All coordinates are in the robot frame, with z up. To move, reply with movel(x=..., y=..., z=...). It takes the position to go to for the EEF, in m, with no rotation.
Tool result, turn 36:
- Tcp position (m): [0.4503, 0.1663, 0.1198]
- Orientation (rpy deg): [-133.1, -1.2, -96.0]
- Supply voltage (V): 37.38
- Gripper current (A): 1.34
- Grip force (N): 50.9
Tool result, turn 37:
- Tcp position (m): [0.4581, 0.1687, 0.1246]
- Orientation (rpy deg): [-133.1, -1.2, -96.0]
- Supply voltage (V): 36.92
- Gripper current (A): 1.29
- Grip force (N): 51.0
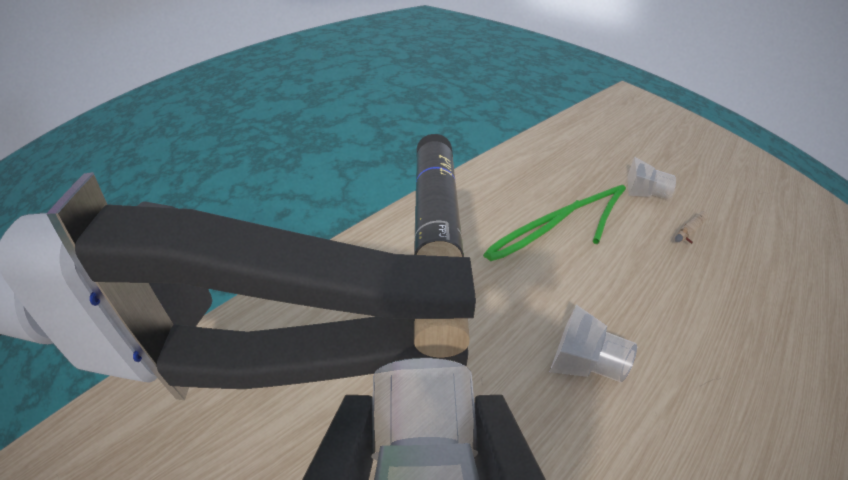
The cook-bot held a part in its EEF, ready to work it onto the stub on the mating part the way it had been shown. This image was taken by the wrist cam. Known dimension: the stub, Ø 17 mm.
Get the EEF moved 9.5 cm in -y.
movel(x=0.4581, y=0.0737, z=0.1246)
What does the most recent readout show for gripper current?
1.29 A
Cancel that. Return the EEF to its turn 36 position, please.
movel(x=0.4503, y=0.1663, z=0.1198)
